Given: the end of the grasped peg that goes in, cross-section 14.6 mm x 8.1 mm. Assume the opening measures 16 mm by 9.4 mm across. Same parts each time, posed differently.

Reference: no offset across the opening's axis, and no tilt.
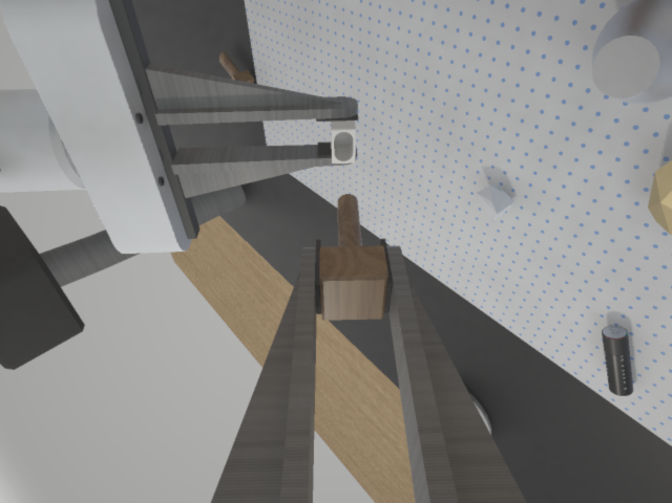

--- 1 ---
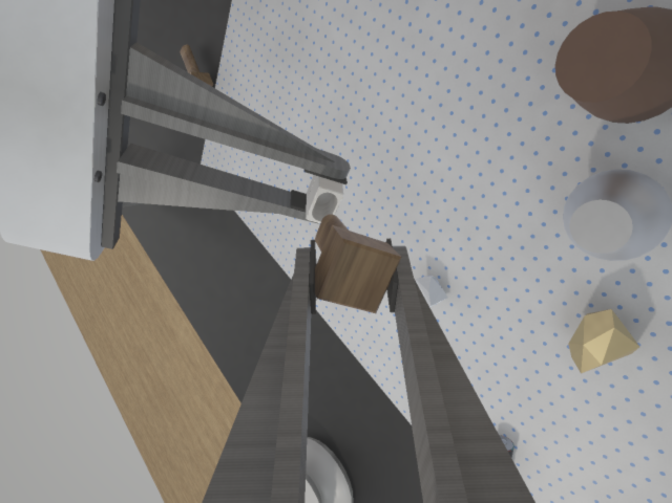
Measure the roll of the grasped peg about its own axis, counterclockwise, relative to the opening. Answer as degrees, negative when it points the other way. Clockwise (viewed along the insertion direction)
-3
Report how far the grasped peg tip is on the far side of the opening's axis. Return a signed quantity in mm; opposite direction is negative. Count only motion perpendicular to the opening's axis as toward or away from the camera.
-1.9
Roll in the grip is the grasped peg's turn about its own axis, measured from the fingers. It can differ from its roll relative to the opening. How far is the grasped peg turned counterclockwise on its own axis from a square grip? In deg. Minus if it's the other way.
-23
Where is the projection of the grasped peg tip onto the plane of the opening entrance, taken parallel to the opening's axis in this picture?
(326, 203)

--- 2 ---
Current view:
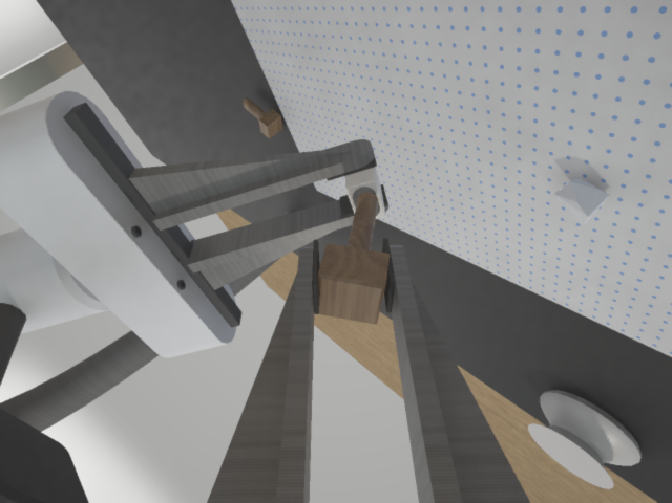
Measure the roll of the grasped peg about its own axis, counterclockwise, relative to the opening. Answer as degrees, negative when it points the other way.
-22
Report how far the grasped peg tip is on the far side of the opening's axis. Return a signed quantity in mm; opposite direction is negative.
0.5
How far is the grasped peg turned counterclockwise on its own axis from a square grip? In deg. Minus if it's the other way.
-4
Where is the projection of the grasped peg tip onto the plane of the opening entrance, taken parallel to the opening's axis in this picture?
(366, 204)

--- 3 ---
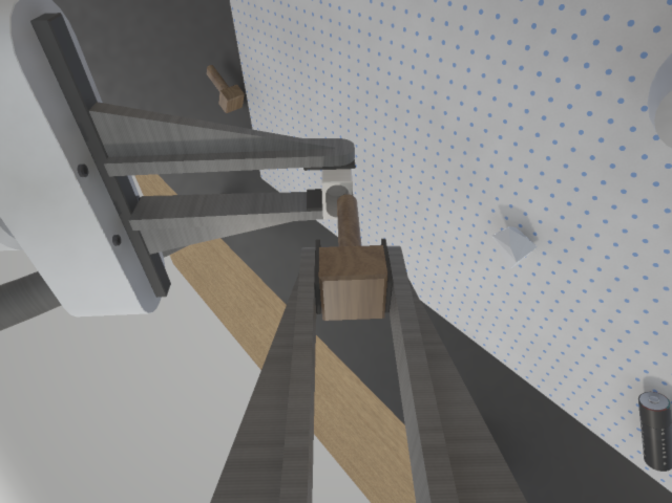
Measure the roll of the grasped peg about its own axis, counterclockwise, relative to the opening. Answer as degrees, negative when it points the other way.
1
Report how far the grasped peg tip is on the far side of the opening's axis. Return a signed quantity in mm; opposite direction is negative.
2.2
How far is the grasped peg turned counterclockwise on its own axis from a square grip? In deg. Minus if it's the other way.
1
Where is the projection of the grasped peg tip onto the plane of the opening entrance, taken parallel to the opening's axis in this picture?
(346, 205)

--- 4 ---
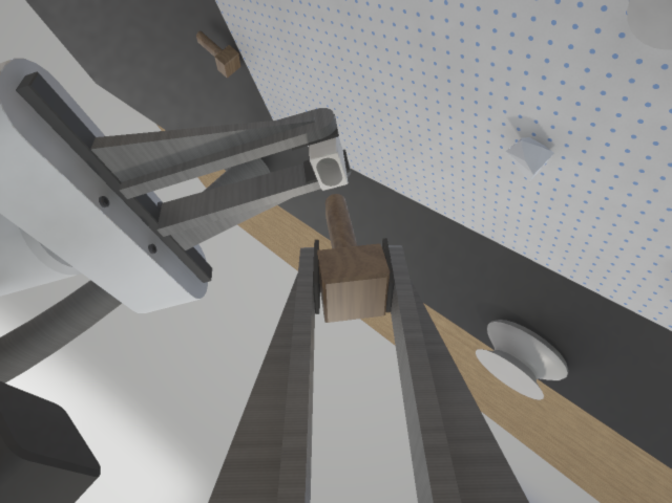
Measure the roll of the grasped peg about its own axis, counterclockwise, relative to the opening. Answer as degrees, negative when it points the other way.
-15
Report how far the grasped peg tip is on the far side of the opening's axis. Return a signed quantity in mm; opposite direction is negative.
3.0
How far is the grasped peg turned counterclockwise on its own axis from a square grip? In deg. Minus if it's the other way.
1
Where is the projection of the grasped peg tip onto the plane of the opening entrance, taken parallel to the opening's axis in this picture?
(331, 177)

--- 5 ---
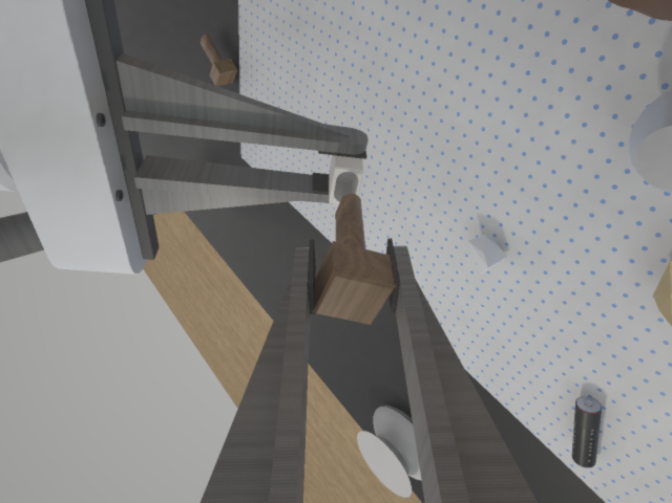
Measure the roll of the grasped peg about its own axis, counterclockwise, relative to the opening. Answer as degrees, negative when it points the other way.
-10
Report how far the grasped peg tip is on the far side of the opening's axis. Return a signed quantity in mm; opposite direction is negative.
0.4
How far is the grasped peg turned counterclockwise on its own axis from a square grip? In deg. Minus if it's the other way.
-20
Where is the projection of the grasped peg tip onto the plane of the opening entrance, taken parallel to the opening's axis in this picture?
(346, 188)

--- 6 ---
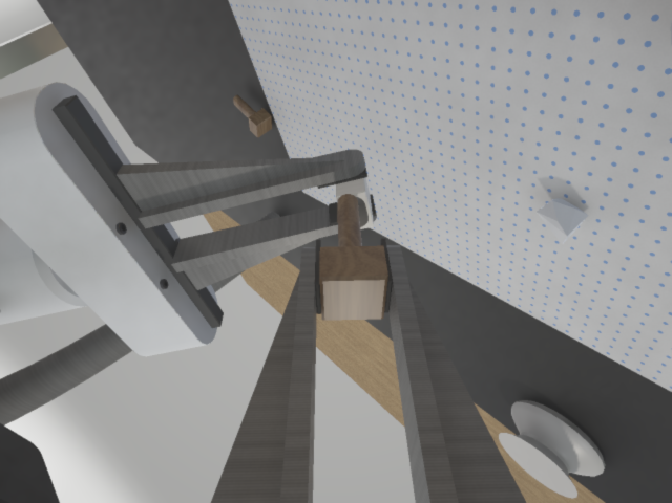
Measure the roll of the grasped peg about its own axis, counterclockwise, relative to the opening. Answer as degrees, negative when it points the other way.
-13
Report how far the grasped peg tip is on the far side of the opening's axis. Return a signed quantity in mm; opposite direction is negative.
-2.3
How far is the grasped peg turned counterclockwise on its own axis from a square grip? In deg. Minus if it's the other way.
0
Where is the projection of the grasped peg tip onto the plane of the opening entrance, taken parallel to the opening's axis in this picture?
(347, 208)

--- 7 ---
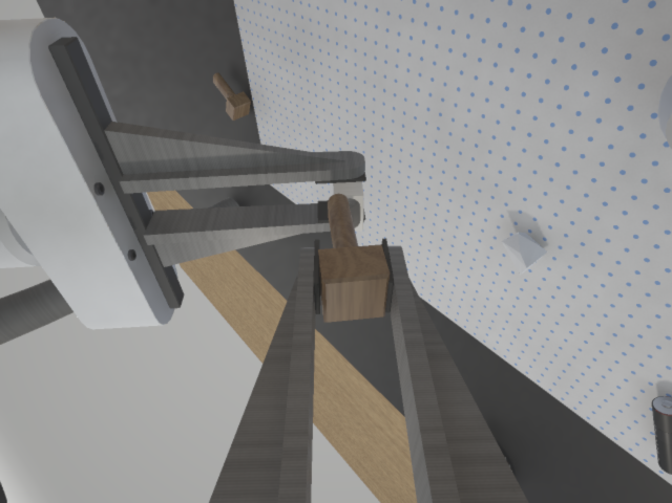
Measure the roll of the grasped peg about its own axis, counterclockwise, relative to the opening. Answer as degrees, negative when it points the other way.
-1
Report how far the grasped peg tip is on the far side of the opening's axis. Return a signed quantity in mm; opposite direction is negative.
-3.6
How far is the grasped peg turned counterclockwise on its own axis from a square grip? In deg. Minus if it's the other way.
0
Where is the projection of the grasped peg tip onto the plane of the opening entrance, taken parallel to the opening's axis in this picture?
(337, 207)
